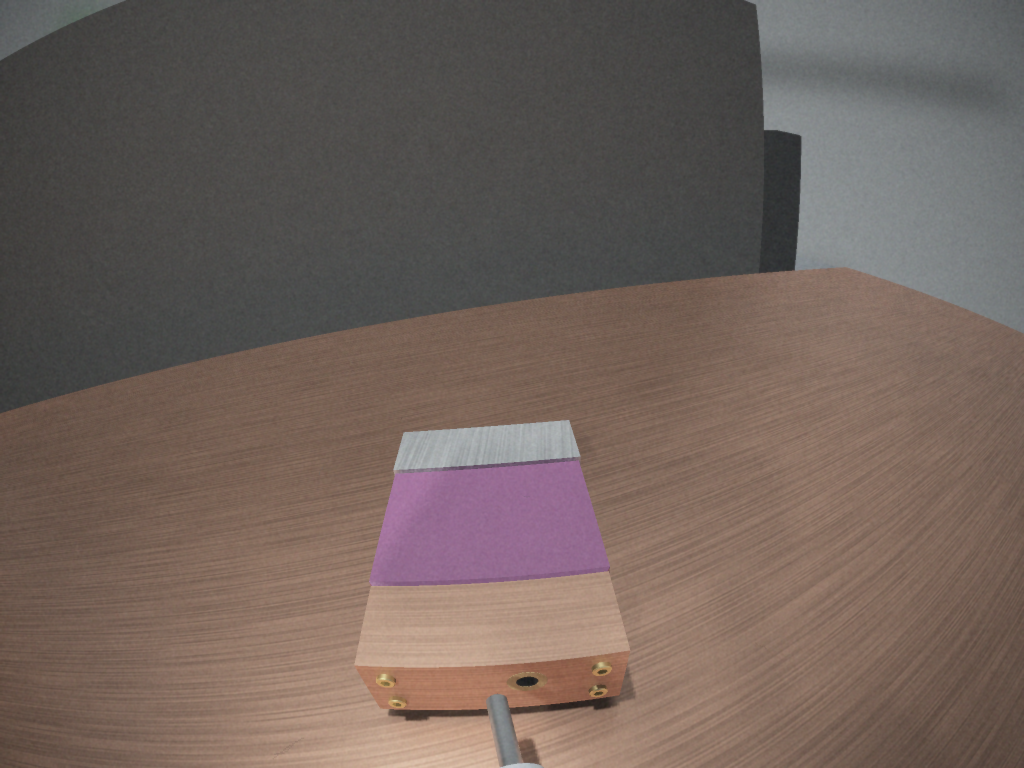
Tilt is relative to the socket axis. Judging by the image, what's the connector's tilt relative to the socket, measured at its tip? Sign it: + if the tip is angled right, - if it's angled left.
-8.1°

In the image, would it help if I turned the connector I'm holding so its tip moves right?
Yes

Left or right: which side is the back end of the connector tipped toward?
Right

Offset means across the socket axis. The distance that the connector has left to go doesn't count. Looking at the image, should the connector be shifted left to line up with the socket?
No

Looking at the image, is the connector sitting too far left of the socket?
Yes

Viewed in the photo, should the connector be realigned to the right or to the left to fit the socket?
Right

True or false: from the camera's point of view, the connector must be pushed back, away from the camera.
True

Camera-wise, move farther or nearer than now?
Farther

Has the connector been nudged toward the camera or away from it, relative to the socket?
Toward it

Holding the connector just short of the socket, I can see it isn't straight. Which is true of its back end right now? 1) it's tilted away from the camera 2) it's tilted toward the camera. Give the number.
2

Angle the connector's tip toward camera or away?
toward

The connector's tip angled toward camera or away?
away
